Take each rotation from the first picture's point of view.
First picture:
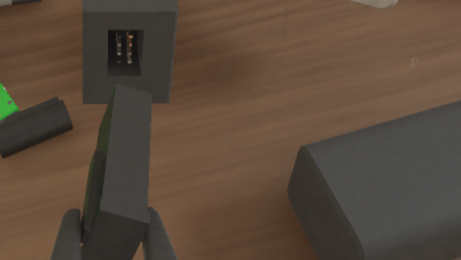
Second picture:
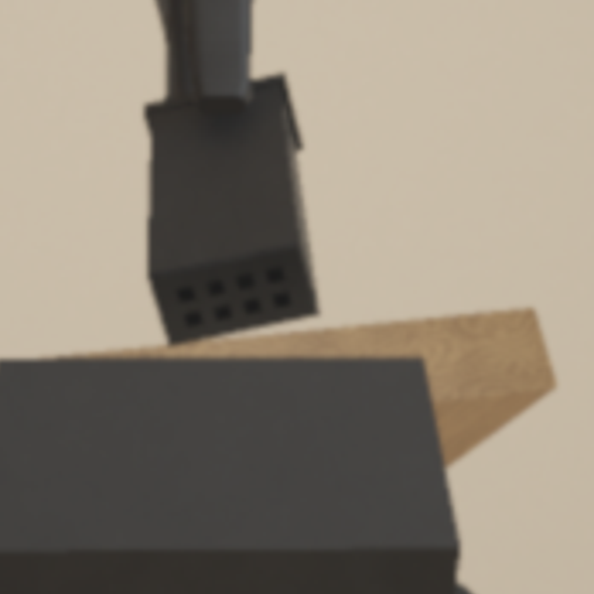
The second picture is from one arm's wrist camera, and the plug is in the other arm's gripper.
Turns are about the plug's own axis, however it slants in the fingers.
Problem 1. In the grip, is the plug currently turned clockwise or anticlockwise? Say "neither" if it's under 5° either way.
clockwise
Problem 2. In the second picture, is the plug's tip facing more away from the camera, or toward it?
toward
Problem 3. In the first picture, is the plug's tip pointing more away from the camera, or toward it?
away
